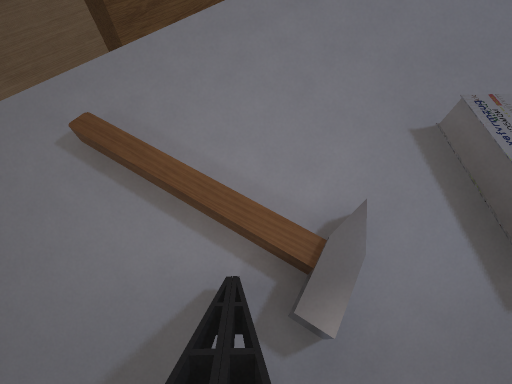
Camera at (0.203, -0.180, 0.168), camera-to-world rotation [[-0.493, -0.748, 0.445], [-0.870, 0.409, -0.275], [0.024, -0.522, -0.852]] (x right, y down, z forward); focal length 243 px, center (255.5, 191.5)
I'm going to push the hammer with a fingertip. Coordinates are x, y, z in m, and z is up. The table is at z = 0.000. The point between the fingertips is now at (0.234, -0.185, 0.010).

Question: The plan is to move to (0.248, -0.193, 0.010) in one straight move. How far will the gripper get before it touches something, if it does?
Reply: All the way
